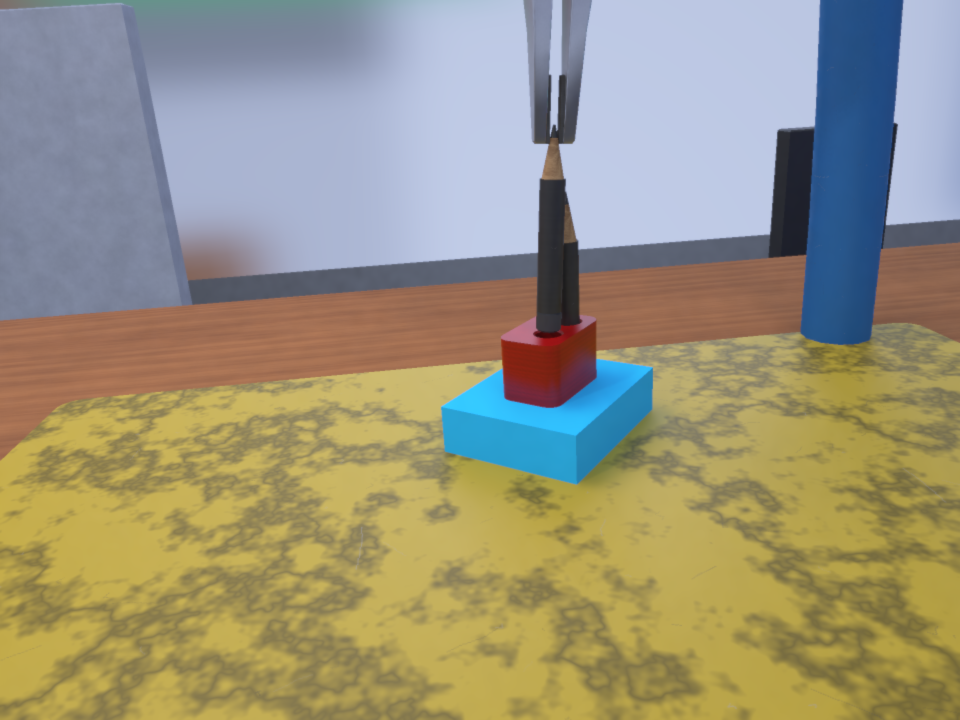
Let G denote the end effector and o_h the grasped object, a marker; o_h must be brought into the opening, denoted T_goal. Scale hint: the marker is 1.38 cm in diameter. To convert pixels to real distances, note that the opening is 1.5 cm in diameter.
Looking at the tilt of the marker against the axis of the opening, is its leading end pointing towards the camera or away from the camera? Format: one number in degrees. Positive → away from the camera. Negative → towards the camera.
-2
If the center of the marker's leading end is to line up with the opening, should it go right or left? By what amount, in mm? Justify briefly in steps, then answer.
Leading end at (548, 329), opening at (548, 333)
Gap along the axis ≈ 2.4 mm
Pushed straight in, it lands at (548, 333)
Its miss has a component of 0.3 px right
Scale that way ≈ 1.8 px/mm
Offset = 0.3 / 1.8 = 0.2 mm
So: 0.2 mm left
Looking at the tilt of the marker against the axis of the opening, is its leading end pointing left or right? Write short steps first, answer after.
Leading end at (548, 329)
50 mm back along its center line: (550, 240)
If it were straight, that would be at (545, 240)
The difference has a component of 5.4 px right
At about 1.87 px/mm, that's 5.4 / 1.87 = 2.9 mm
Its tail end leans asin(2.9 / 50) = 3° that way, so its leading end points left
So: left
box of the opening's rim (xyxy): [534, 329, 561, 337]
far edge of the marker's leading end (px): (548, 327)
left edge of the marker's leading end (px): (537, 329)
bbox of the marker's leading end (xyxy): [537, 327, 558, 332]
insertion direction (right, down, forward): [0.06, 0.94, 0.34]
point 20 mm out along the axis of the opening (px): (547, 299)
